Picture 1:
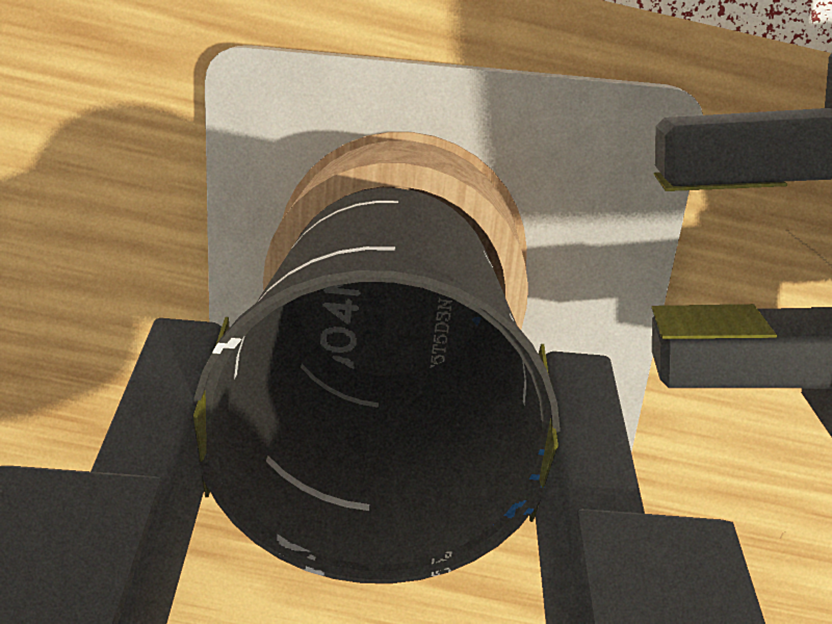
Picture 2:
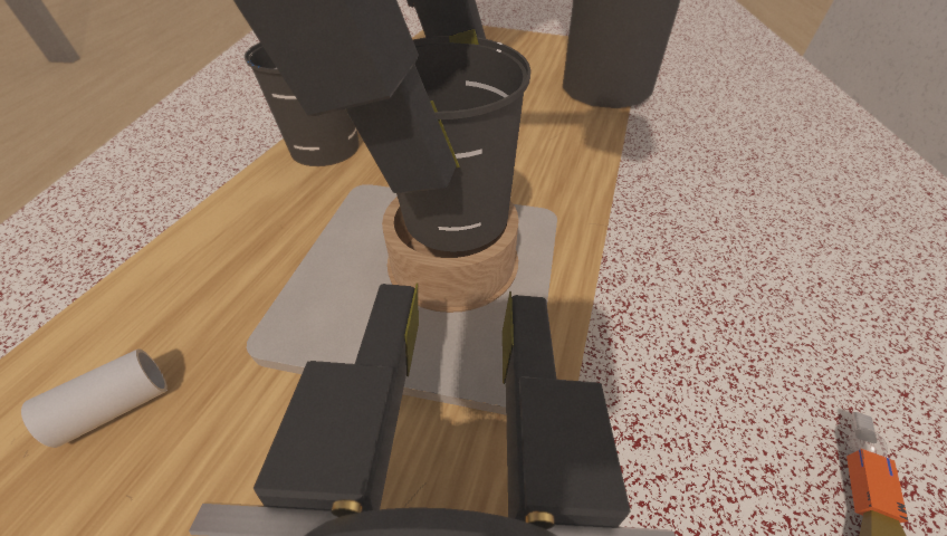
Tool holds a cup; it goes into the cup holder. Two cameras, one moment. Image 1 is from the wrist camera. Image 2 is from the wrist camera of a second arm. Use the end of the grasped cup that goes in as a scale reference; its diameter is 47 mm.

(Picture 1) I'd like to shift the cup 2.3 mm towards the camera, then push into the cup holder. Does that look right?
No. That move goes the wrong way. Swing the cup's tail end 3° left, pivoting on its leading end. Move the cup 2.3 mm away from the camera. Then slide it straight in.
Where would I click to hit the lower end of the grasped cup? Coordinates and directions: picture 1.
x=389, y=287
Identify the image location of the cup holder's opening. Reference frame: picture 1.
x=394, y=294
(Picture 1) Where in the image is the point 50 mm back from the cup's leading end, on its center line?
x=380, y=396
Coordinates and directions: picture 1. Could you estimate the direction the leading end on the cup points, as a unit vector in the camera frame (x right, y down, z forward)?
[-0.01, -0.40, 0.92]
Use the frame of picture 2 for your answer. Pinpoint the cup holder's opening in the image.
x=450, y=217
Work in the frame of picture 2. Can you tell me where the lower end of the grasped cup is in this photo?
x=456, y=213
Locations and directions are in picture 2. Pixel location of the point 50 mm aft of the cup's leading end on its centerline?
x=448, y=109
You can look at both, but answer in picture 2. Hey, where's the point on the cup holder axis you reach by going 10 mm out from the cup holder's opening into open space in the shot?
x=449, y=200
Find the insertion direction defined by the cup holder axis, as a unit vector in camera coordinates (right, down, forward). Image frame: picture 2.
[-0.01, 0.67, 0.74]
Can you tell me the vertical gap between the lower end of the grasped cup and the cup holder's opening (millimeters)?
1.8 mm
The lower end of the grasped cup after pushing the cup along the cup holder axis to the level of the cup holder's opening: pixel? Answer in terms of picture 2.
x=456, y=216
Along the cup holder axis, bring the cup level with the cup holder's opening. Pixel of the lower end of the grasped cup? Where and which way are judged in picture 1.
x=390, y=284
